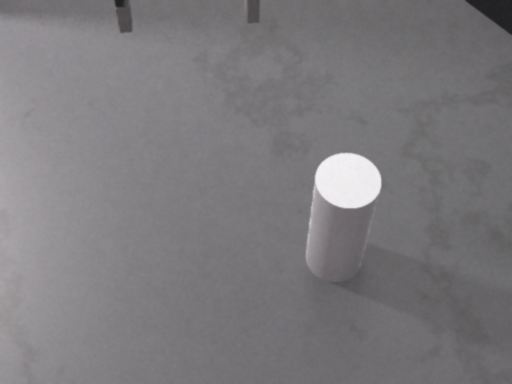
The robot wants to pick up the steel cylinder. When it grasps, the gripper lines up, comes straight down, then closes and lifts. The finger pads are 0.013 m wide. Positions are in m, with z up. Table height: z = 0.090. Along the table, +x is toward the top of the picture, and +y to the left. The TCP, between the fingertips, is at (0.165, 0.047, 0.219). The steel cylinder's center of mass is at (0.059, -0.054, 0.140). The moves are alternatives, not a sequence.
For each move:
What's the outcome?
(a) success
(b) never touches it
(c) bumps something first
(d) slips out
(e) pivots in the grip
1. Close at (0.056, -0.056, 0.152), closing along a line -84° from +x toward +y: a
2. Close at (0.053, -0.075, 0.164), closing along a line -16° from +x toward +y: d
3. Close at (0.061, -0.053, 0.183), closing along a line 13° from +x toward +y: a
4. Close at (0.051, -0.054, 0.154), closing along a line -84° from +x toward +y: a
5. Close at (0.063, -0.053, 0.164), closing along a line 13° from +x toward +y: a
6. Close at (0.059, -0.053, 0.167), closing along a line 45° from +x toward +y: a
